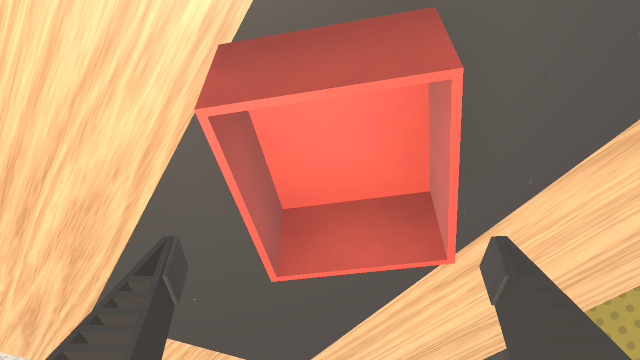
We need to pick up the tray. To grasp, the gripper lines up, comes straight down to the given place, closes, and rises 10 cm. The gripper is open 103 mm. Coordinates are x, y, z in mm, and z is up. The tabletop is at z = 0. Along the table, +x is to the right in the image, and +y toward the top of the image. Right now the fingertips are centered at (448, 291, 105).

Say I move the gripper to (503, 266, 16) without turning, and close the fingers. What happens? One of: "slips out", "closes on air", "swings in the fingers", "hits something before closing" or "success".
success

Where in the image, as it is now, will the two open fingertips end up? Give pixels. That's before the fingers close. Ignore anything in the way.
(337, 146) and (532, 146)

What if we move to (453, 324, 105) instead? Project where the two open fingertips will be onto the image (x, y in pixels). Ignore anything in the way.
(175, 182) and (528, 181)
